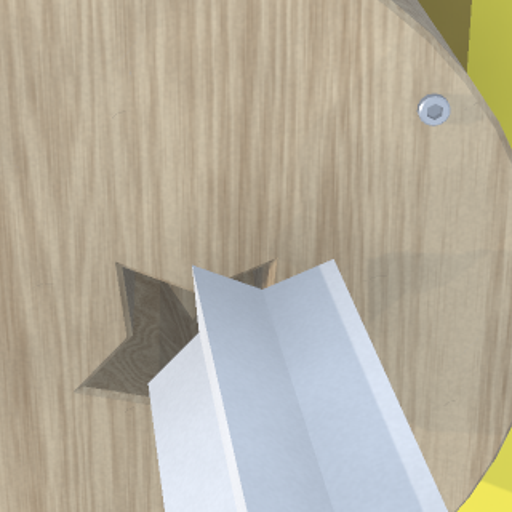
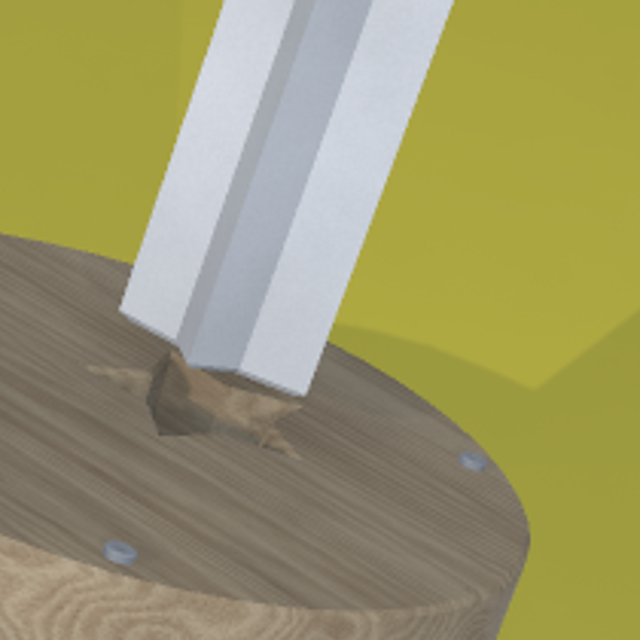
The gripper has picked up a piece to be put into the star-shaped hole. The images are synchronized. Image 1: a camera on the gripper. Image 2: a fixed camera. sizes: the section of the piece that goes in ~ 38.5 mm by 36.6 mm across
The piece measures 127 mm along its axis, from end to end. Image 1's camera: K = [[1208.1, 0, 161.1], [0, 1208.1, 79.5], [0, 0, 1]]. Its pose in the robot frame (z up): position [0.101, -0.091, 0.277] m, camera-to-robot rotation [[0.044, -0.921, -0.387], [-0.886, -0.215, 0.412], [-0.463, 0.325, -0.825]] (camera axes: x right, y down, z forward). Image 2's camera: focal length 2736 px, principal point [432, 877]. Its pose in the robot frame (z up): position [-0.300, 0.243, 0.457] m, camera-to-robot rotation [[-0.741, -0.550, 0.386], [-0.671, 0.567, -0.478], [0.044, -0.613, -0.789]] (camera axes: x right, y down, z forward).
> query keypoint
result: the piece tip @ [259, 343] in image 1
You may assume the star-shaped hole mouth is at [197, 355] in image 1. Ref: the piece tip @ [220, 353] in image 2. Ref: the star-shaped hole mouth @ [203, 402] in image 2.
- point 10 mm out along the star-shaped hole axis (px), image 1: [199, 388]
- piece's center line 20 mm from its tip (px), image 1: [279, 413]
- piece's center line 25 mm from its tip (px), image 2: [266, 227]
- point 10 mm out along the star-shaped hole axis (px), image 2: [218, 353]
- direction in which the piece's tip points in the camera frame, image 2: [-0.36, 0.85, 0.39]
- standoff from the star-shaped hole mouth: 5.8 mm
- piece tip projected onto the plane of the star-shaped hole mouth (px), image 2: [211, 382]
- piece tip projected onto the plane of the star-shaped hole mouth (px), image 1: [256, 324]
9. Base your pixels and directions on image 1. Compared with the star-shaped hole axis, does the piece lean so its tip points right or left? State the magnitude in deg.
5.0° left
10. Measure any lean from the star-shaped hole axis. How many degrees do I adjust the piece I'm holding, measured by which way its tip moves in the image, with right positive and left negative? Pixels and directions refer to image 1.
5.0°
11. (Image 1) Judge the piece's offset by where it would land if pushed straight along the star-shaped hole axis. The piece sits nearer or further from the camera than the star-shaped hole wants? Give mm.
Nearer, 5.3 mm.
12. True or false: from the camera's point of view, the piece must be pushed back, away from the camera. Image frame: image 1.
True
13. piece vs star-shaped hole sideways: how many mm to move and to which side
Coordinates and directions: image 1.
10.9 mm, left
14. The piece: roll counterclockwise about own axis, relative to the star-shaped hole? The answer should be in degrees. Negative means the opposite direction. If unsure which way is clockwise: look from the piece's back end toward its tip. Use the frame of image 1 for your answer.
-1.4
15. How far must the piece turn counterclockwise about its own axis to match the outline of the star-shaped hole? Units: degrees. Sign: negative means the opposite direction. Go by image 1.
1.4
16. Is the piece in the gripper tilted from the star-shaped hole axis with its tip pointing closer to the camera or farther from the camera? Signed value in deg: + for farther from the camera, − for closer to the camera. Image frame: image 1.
0.0
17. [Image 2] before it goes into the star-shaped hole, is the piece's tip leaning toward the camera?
yes
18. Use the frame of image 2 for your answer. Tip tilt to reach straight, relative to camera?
4.4° away from the camera.
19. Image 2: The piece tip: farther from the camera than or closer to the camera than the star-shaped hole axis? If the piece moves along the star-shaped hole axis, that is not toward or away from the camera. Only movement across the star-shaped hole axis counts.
farther
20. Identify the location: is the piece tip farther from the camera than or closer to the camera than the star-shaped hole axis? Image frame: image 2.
farther
